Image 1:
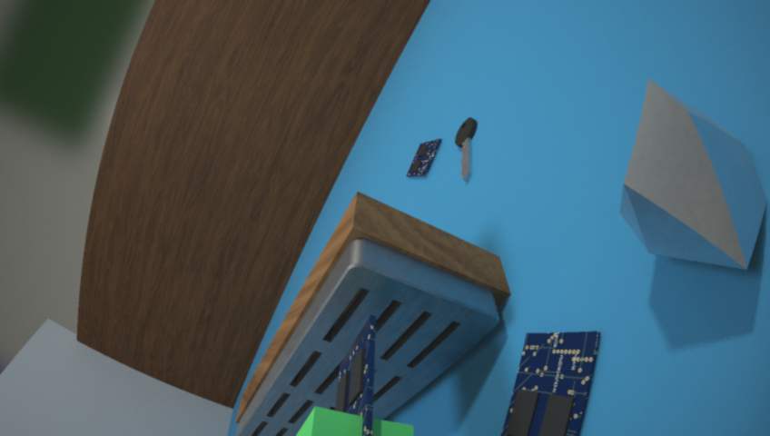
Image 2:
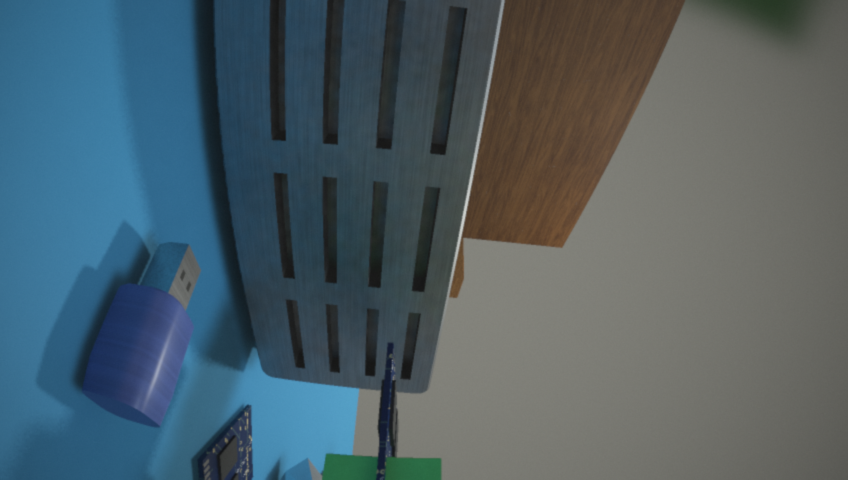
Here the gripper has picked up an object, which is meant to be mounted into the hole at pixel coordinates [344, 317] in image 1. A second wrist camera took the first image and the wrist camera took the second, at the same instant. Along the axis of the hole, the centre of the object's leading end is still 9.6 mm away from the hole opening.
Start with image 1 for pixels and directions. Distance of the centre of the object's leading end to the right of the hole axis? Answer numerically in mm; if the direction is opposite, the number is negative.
5

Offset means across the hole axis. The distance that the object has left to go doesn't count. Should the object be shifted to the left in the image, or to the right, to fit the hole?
It should be shifted to the left.

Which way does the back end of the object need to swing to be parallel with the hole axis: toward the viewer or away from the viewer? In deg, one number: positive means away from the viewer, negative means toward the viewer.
0.0

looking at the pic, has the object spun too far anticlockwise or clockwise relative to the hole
anticlockwise

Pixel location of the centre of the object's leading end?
(356, 342)

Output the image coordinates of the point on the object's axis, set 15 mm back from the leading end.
(353, 381)

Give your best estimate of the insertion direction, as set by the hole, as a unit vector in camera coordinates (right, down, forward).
[0.01, -0.58, 0.81]

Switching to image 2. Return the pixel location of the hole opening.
(409, 349)

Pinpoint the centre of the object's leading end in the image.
(392, 375)

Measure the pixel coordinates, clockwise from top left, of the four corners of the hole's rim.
(408, 312), (421, 313), (410, 379), (400, 379)

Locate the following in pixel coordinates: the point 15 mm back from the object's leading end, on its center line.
(389, 419)

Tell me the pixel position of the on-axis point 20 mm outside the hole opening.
(407, 404)

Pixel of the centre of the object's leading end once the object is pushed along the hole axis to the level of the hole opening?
(394, 350)

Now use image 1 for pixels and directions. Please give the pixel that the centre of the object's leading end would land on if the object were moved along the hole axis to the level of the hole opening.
(358, 319)

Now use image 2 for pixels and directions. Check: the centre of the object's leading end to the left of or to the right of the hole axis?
left

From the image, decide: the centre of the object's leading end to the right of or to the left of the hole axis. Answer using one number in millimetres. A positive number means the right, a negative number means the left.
-5

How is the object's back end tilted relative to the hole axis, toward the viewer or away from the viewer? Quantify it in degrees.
0.0 deg
